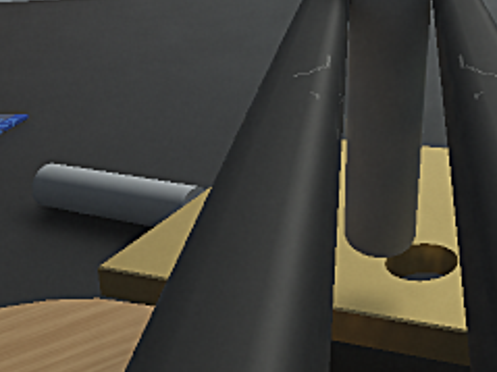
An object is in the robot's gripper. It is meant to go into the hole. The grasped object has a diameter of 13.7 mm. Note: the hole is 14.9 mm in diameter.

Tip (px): [380, 230]
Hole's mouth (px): [421, 261]
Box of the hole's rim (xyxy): [384, 243, 458, 280]
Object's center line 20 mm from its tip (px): [383, 145]
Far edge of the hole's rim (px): [419, 243]
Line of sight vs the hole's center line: 61.9 deg

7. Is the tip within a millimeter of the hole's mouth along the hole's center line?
No
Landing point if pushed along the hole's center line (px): [384, 287]

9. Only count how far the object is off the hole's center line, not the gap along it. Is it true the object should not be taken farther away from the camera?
No

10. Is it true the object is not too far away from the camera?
Yes

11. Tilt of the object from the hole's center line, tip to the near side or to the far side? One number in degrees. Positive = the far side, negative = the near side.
17.0

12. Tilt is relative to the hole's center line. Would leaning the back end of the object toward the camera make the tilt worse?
Yes

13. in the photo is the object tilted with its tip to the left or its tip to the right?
left

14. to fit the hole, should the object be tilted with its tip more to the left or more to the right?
right
